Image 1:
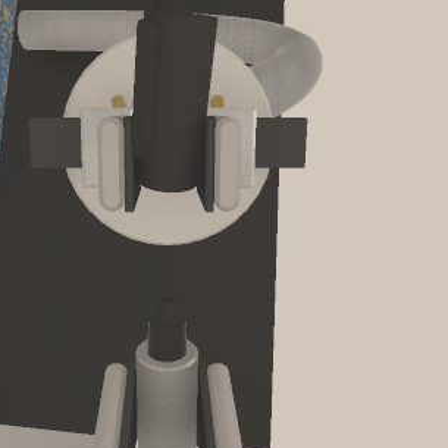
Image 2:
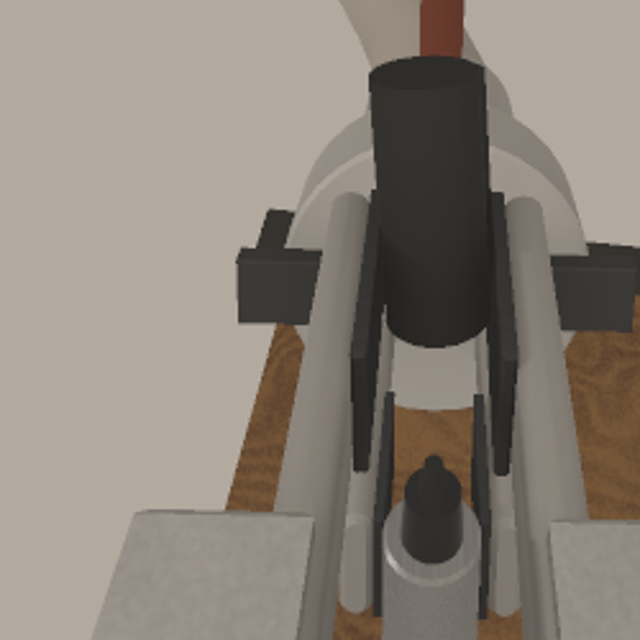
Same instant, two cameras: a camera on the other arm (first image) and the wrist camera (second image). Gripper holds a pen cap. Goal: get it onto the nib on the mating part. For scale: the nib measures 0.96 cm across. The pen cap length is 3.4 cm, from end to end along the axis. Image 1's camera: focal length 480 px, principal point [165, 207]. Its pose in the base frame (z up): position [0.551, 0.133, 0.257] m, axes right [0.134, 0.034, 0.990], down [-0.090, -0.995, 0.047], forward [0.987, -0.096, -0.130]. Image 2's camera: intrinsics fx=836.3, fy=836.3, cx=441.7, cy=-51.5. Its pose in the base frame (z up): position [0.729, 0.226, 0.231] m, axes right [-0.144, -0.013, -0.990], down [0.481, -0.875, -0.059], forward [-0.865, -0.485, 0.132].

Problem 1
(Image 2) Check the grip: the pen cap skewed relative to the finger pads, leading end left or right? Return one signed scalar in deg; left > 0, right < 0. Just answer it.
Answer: -5
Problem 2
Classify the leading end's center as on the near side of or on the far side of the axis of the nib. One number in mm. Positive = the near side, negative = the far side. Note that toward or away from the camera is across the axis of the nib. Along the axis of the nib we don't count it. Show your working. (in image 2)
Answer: Image 2: leading end at [438, 316], nib at [433, 463]
Image 1: leading end at [166, 180], nib at [167, 299]
Let g be the gap along the axis, d the offset away from image 2's camera, and s the offset to the right in image 2
s ≈ 0.1 mm
In image 2 it looks 16.7 mm out along the axis: 0.66 g + 0.75 d = 16.7
In image 1 it looks 25.7 mm out along the axis: 0.88 g - 0.47 d = 25.7
Solving: g = 28.0 mm, d = -2.3 mm
Final answer: 2.3
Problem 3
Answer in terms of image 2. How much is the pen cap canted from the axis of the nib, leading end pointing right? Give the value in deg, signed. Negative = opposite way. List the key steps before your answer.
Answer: Leading end at [438, 316]
30 mm back along its center line: [425, 101]
If it were straight, that would be at [444, 115]
The difference has a component of 19.2 px left
At about 7.98 px/mm, that's 19.2 / 7.98 = 2.4 mm
Its back end leans asin(2.4 / 30) = 5° that way, so its leading end points right
Final answer: 5
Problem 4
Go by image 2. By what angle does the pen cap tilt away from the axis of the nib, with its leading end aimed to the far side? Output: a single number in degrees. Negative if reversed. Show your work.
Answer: Leading end at [438, 316]
30 mm back along its center line: [425, 101]
If it were straight, that would be at [444, 115]
The difference has a component of 16.3 px to the far side
At about 3.84 px/mm, that's 16.3 / 3.84 = 4.2 mm
Its back end leans asin(4.2 / 30) = 8° that way, so its leading end points to the near side
Final answer: -8
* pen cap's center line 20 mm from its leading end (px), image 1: [174, 88]
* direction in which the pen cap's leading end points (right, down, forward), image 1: [-0.08, 0.90, 0.43]
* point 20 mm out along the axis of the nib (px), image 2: [436, 352]
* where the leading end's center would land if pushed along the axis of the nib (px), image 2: [434, 476]
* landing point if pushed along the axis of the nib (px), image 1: [166, 295]
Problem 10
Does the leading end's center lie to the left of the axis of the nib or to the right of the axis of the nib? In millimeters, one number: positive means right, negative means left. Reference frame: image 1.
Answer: -0.1
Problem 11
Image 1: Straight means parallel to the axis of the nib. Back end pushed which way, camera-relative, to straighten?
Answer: Away from the camera.
